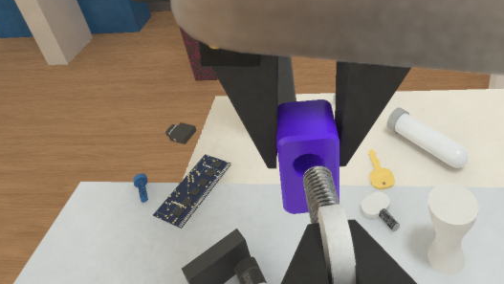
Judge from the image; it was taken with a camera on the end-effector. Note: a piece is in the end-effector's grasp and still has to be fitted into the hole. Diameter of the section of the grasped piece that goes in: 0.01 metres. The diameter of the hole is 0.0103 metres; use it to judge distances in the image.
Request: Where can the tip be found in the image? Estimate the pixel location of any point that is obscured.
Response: [316, 176]

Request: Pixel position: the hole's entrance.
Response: [308, 166]

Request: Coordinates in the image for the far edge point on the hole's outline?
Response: [309, 176]

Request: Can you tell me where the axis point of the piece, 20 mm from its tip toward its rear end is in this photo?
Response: [328, 224]

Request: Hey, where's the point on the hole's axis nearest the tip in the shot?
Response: [309, 175]

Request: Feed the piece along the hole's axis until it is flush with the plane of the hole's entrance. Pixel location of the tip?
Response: [315, 167]

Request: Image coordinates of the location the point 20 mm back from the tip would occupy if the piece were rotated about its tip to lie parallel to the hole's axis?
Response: [324, 228]

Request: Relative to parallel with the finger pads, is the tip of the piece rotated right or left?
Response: Left

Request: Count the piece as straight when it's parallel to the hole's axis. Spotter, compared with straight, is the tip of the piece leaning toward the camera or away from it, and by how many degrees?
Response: Away from the camera, 4°

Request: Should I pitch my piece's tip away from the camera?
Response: No.

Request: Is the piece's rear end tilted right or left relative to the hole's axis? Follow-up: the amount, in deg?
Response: Right, 4°

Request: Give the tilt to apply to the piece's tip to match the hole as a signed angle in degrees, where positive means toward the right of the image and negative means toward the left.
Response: +4°

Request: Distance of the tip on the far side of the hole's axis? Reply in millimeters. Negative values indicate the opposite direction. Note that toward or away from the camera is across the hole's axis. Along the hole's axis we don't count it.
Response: 1.0

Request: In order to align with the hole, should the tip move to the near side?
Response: Yes

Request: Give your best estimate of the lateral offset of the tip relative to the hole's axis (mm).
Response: 2.6 mm
